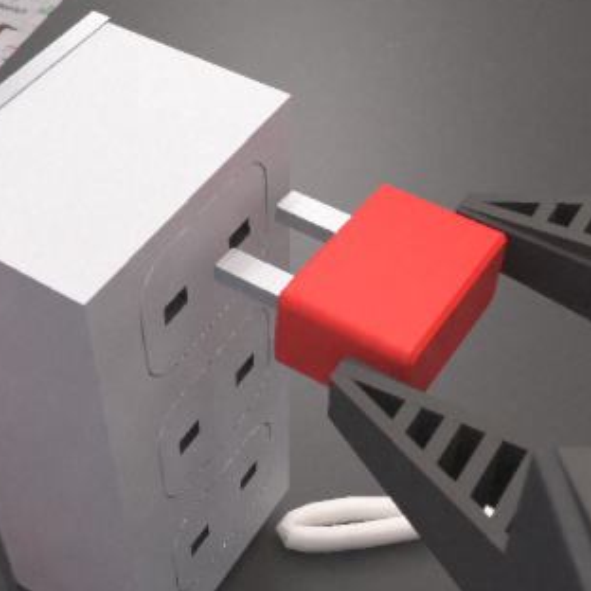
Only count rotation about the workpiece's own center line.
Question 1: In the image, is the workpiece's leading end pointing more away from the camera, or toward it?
away
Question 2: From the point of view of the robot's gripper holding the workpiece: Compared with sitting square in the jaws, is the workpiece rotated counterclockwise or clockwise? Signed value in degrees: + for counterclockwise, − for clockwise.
-6
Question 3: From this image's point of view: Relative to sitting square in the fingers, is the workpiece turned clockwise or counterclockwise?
clockwise
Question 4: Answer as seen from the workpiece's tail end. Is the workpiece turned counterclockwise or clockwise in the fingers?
clockwise
